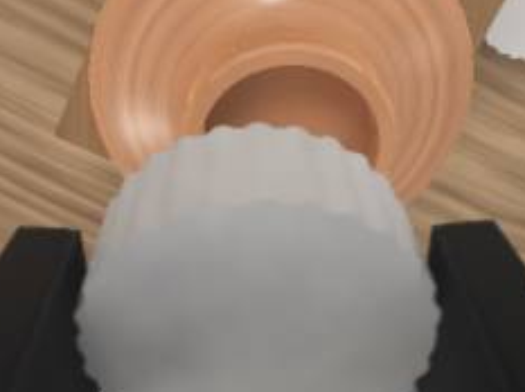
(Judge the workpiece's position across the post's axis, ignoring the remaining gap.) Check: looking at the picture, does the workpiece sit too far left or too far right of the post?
Too far left

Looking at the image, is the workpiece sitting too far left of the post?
Yes

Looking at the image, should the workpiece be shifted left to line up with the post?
No

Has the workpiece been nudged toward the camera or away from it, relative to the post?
Away from it

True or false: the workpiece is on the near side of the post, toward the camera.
False

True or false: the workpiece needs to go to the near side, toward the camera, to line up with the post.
True
